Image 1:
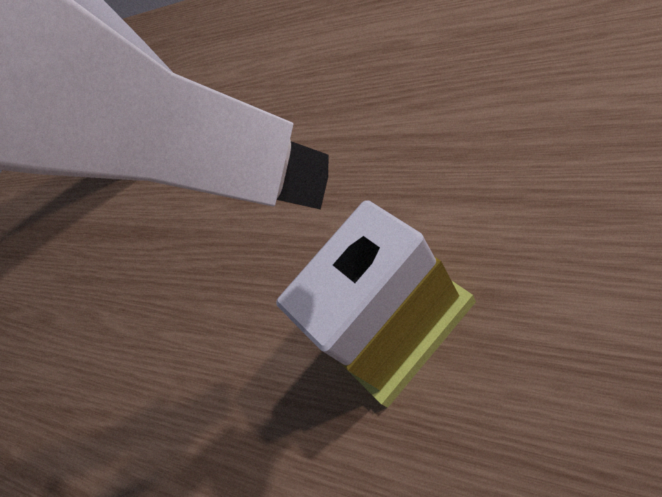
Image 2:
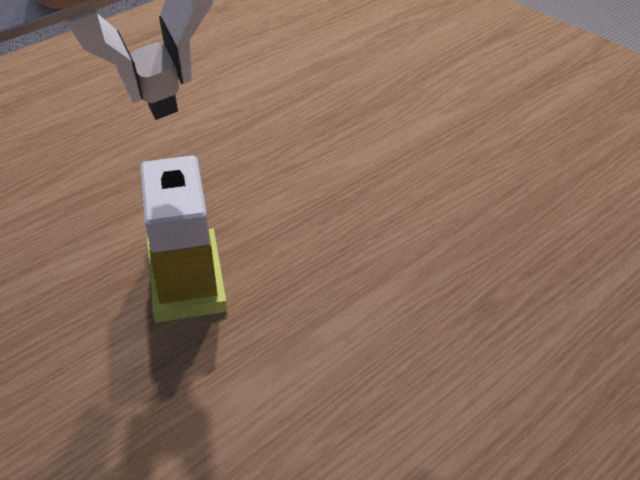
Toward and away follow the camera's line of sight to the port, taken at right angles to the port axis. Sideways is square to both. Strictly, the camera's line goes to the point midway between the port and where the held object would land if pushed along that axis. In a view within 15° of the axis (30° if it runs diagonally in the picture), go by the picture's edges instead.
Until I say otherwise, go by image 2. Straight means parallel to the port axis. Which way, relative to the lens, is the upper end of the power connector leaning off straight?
Toward the lens
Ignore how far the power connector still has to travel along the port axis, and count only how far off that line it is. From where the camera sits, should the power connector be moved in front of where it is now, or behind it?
in front
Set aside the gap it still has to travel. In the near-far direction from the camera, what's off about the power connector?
It's too far from the camera.
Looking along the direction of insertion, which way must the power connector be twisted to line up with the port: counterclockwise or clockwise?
clockwise
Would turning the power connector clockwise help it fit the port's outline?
Yes.
